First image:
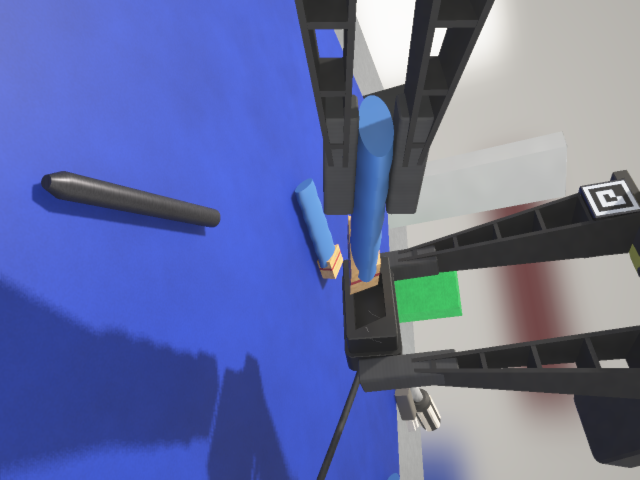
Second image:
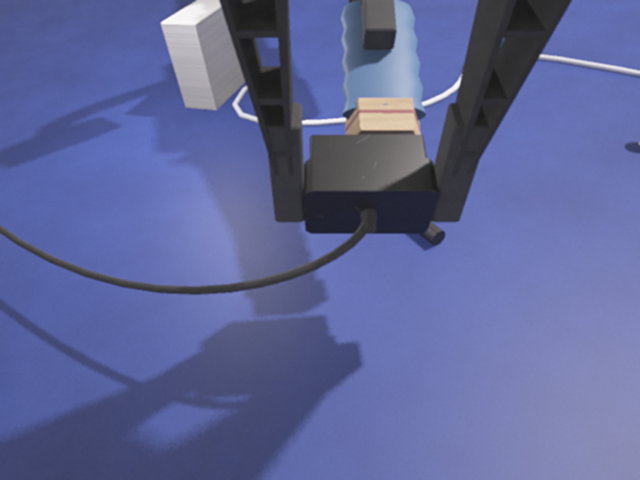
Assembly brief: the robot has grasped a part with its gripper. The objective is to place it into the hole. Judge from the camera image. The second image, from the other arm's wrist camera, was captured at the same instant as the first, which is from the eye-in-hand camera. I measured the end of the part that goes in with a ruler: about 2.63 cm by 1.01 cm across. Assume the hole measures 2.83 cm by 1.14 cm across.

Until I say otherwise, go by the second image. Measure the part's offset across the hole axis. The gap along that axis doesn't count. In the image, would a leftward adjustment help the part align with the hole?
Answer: Yes
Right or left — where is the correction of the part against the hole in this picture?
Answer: Left
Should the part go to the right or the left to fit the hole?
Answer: It should go to the left.
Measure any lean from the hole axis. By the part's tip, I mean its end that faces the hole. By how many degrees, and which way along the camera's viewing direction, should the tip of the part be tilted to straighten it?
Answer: 7° toward the camera
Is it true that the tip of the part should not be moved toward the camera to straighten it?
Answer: No
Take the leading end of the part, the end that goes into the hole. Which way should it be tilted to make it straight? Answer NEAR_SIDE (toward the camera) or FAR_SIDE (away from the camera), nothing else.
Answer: NEAR_SIDE
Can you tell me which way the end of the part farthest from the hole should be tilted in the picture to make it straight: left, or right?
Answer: Left
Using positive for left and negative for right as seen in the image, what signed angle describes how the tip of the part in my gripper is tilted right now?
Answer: 2°
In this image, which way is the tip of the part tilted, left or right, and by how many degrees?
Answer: Left, 2 degrees
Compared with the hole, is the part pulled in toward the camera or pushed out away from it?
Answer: Pushed out
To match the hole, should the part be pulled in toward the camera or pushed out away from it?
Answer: Pulled in
